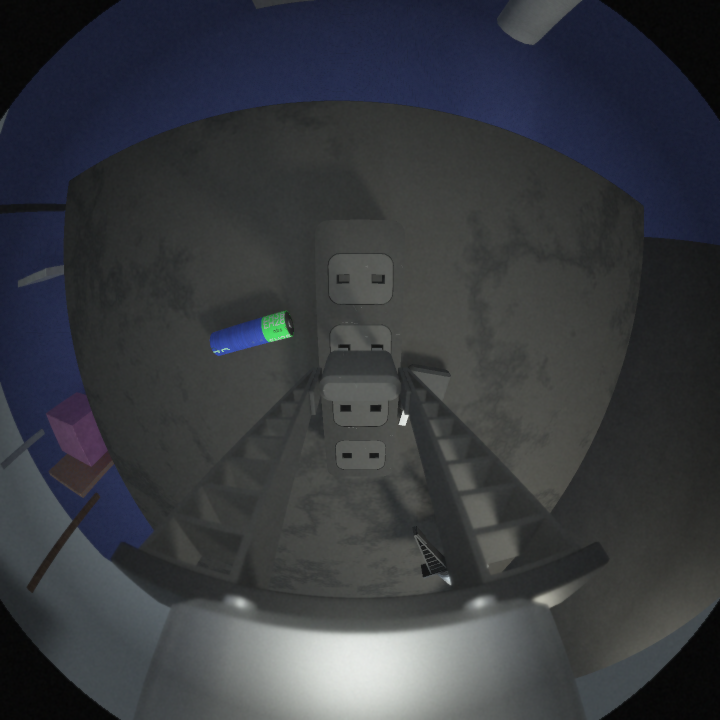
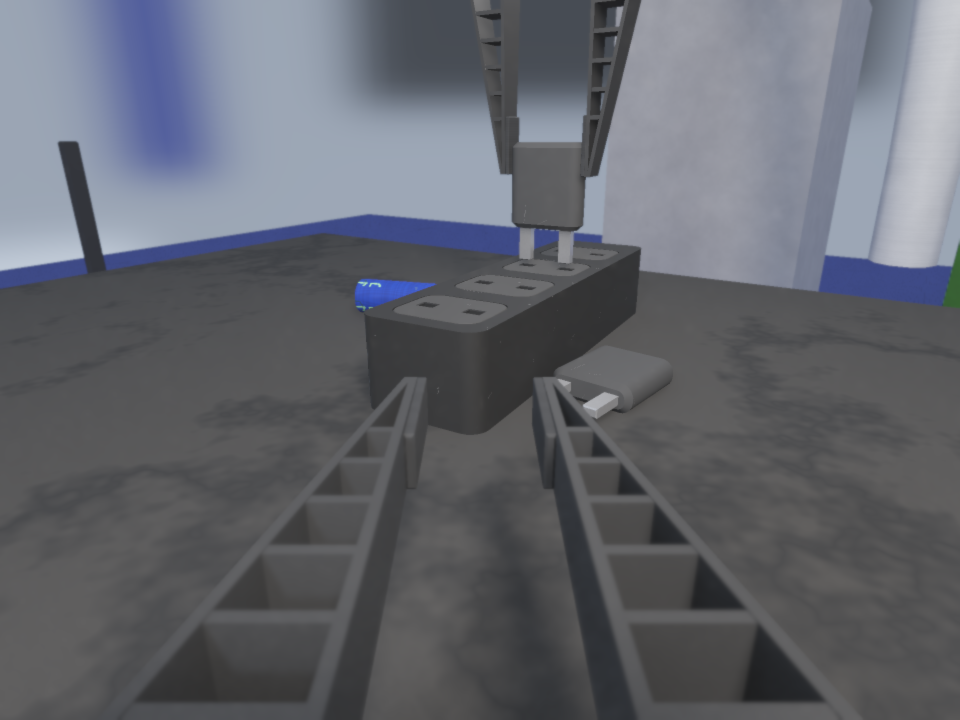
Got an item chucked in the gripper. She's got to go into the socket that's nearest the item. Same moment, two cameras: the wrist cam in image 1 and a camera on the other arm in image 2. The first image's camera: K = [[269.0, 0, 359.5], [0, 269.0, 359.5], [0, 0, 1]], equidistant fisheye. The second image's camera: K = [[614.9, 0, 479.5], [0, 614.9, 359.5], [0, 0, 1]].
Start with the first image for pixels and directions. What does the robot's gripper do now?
It's lined up and straight, so push it straight in.
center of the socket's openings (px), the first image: (360, 348)
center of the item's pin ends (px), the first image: (359, 350)
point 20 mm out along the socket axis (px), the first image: (360, 358)
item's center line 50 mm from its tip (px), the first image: (360, 383)
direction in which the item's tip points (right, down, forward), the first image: [0.00, -0.35, 0.94]
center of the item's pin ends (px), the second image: (545, 261)
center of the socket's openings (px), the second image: (546, 266)
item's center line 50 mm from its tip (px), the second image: (548, 160)
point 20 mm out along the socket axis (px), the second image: (547, 228)
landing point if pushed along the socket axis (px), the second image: (545, 267)
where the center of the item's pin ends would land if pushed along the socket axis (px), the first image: (359, 348)
